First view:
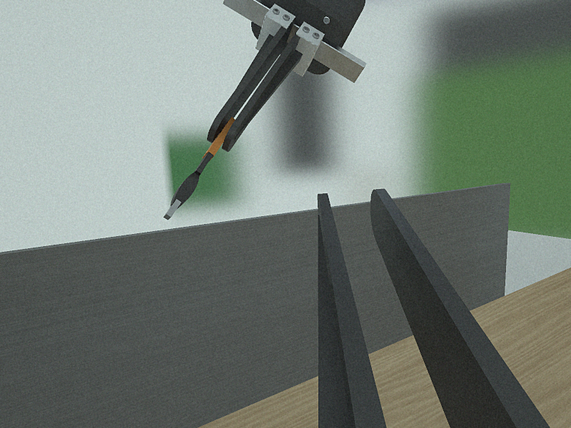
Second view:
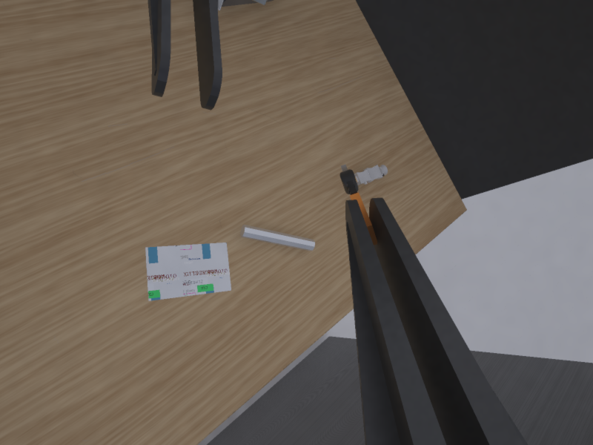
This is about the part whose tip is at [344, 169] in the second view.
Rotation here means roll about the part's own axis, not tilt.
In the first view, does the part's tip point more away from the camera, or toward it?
Toward
